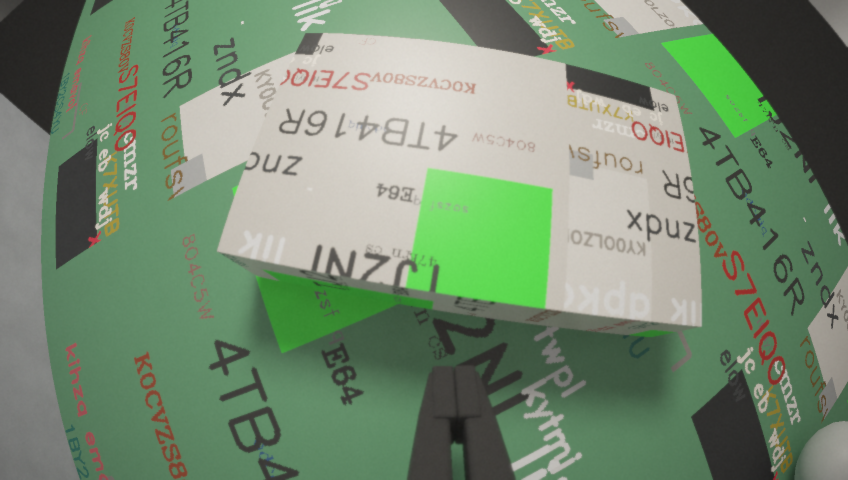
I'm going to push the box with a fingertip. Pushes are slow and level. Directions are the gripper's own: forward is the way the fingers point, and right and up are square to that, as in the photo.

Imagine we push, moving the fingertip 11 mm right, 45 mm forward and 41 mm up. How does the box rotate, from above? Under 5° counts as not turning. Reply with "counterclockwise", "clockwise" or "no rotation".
no rotation

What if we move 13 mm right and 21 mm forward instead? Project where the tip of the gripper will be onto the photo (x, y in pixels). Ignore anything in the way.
(482, 339)

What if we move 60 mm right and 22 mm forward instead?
(595, 331)

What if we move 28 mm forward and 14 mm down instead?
(446, 352)
